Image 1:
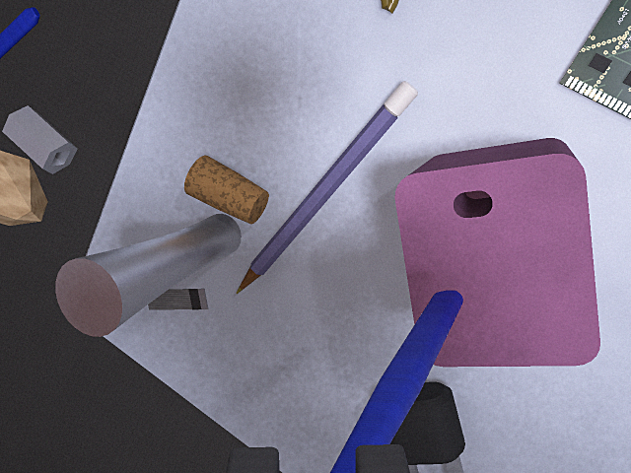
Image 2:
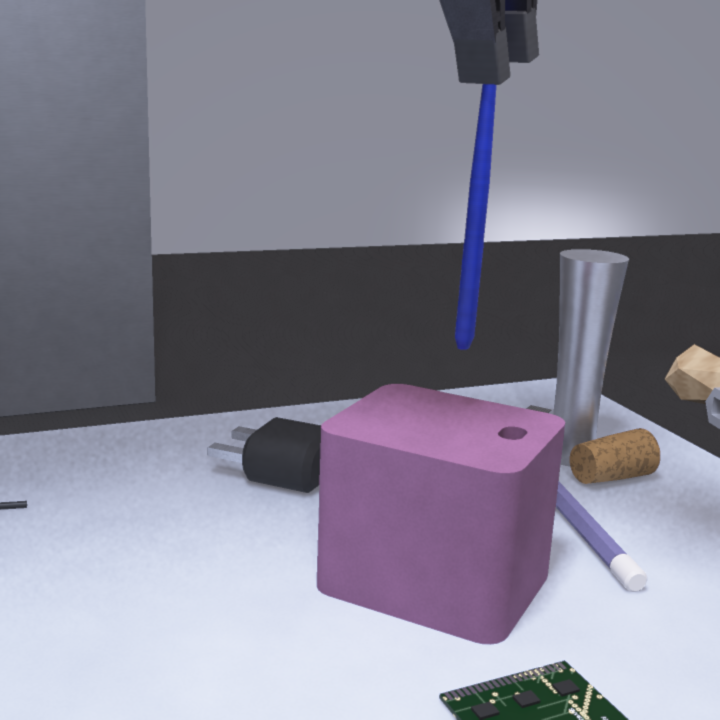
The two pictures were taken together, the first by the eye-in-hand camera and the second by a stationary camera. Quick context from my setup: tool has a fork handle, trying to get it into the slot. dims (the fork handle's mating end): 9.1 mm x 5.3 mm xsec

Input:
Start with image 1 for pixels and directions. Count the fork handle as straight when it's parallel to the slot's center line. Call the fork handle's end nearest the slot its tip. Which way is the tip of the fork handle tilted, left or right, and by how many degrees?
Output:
Right, 3.3 degrees
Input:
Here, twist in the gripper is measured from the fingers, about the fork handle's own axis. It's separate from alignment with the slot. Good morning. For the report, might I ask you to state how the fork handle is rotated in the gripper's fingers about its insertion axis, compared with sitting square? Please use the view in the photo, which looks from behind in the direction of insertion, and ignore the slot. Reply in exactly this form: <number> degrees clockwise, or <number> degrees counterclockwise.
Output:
10.9 degrees counterclockwise
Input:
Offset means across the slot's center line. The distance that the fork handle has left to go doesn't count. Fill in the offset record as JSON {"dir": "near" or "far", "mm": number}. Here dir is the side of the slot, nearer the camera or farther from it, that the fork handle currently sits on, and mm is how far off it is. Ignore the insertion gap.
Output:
{"dir": "far", "mm": 23.3}
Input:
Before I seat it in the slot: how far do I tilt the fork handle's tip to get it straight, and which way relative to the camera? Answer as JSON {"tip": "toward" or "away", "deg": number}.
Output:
{"tip": "away", "deg": 1.9}
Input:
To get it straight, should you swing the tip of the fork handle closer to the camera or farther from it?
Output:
farther
